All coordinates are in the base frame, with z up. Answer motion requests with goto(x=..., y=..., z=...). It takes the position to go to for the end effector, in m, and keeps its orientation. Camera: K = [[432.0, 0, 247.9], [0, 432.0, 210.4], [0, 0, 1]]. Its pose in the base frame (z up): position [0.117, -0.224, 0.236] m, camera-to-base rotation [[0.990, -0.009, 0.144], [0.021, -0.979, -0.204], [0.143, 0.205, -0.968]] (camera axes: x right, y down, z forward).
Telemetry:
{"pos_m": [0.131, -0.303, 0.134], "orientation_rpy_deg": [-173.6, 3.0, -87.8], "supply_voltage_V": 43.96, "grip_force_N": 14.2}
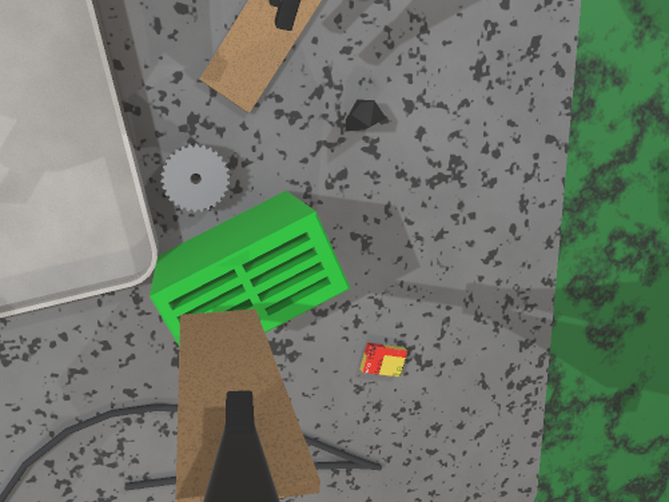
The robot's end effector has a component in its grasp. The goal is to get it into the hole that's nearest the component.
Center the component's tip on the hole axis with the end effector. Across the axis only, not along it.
goto(x=0.129, y=-0.303, z=0.134)
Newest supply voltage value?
43.96 V
